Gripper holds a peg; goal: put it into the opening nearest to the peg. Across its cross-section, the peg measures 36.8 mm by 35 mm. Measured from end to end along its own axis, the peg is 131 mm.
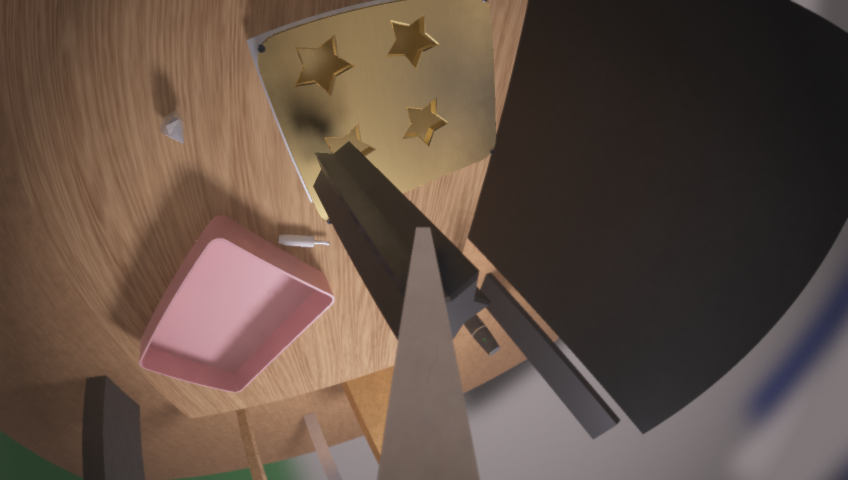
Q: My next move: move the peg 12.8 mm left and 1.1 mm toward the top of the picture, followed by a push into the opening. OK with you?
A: No. That move goes the wrong way. Swing the peg's tail end 2 degrees toward the bottom of the picture, pivoting on its tip. Turn it 5 degrees counterclockwise, as seen from its tail end. Shift the peg 12.8 mm right and 1.1 mm toward the top of the picture. Then push it straight in.
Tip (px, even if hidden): x=336, y=167
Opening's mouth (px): x=348, y=151
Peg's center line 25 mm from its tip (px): x=348, y=183
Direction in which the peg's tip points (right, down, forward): [-0.50, -0.55, 0.67]
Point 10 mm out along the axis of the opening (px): x=352, y=157
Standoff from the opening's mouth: 16.7 mm
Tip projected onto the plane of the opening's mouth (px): x=330, y=157
